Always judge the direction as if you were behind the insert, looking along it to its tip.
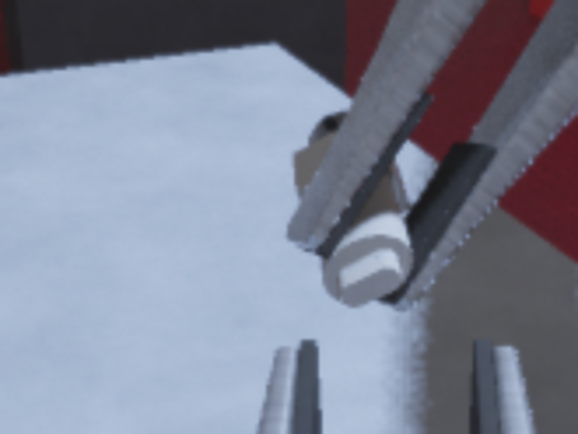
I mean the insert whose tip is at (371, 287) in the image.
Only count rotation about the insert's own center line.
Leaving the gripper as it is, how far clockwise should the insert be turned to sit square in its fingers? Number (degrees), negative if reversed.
25
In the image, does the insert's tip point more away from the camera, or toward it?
Toward
